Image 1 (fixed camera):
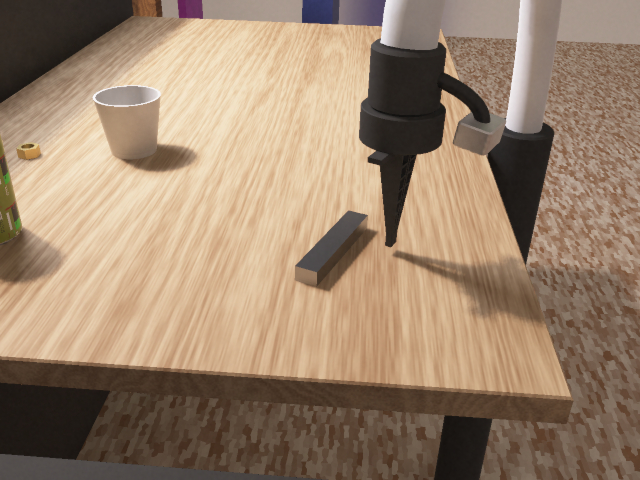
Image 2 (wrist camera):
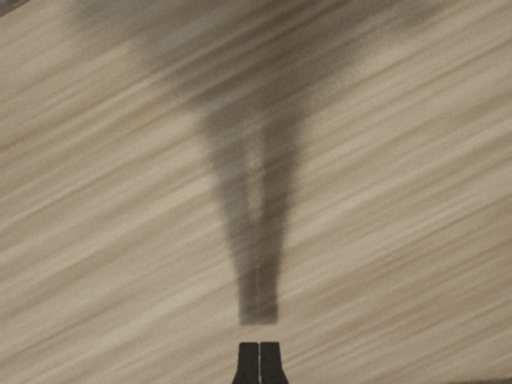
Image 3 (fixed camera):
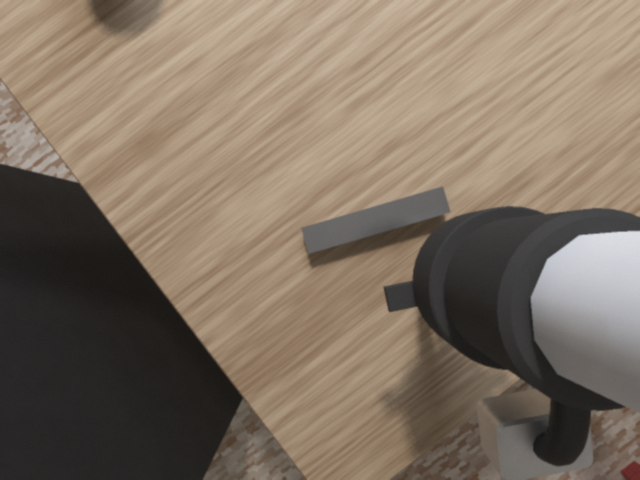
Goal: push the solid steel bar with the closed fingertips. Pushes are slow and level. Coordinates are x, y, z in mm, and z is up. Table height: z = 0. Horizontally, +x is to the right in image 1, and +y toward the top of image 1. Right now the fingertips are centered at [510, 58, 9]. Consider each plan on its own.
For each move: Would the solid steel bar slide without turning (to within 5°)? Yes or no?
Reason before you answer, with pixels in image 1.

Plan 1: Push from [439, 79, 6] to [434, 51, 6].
Center of mass: [333, 245]
Path: [322, 235] to [318, 248]
Looking along the push, its line passes 15 mm right of the center of mass.
The fingertip meets that side 74° from head-on, so it slides along it, and the force ends up near the center of mass.
Answer: Yes

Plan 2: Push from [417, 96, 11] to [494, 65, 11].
Center of mass: [333, 245]
Path: [303, 222] to [374, 238]
Looking along the push, its line passes 27 mm left of the center of mass.
Pushing on the left turns it clockwise.
Answer: No

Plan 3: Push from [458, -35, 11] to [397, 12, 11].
Center of mass: [333, 245]
Path: [343, 292] to [282, 264]
Looking along the push, its line passes 65 mm left of the center of mass.
Pushing on the left turns it clockwise.
Answer: No
